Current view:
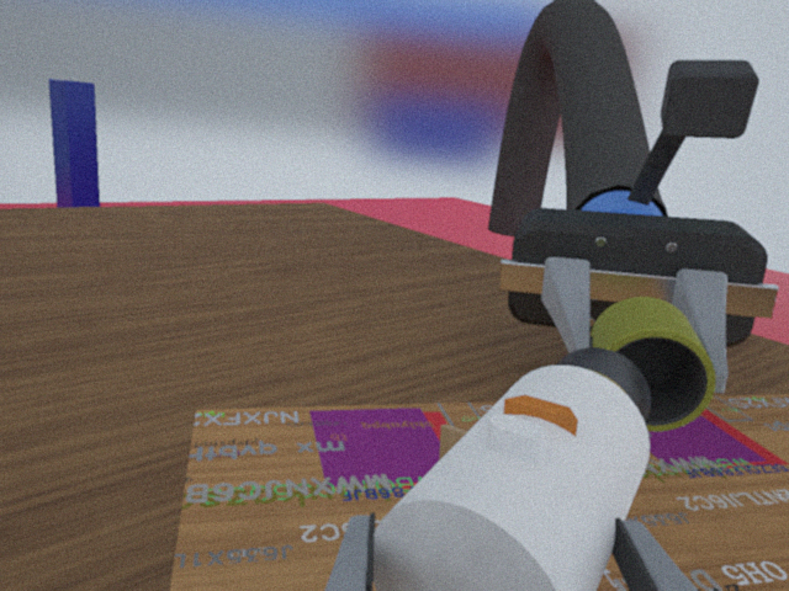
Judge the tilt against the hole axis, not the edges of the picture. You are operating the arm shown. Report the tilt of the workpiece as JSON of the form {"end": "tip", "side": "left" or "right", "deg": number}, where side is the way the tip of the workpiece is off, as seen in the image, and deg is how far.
{"end": "tip", "side": "right", "deg": 17}
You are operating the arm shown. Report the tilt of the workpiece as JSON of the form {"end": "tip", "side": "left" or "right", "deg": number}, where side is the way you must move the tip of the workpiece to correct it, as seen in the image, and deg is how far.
{"end": "tip", "side": "left", "deg": 17}
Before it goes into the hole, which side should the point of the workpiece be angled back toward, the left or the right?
It should be angled back toward the left.
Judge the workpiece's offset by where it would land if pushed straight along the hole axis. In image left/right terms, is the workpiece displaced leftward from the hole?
Yes
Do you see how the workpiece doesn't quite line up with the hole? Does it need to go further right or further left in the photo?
It needs to go further right.
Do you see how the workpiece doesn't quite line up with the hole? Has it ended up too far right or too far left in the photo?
It's ended up too far left.
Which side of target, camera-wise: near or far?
Near.
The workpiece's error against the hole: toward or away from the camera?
Toward
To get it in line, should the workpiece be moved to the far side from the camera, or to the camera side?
To the far side from the camera, 9.3 mm.
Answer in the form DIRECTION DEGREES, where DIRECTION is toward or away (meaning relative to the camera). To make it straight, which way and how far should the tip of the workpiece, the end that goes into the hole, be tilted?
toward 6
